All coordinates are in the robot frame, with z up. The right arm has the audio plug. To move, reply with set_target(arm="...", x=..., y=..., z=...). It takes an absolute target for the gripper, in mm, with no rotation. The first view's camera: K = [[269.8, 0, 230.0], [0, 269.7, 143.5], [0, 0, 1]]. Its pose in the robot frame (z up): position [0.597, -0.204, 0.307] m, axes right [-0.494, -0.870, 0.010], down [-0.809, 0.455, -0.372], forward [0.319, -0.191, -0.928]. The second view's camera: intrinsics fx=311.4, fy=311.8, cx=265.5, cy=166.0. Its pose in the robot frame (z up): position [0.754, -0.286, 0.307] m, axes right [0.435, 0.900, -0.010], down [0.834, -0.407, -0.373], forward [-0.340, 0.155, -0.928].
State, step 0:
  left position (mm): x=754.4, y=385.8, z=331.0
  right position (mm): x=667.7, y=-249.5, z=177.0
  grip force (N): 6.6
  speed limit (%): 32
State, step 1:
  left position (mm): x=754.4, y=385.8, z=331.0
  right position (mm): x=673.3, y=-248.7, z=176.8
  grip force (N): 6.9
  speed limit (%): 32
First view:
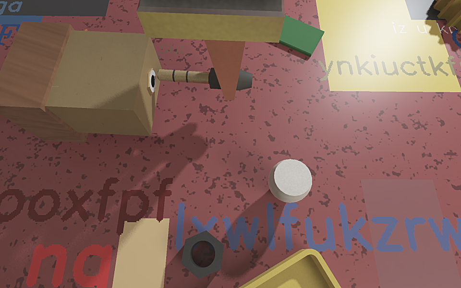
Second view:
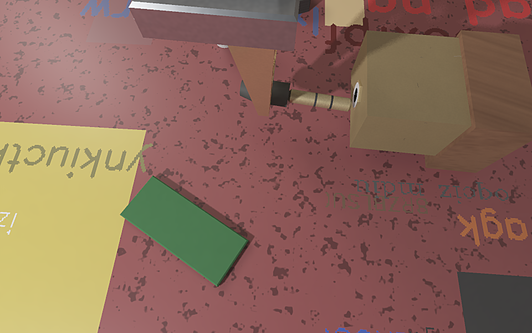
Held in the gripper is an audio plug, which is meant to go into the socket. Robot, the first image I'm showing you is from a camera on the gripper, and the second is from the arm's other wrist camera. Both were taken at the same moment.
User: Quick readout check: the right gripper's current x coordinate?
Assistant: 673.3
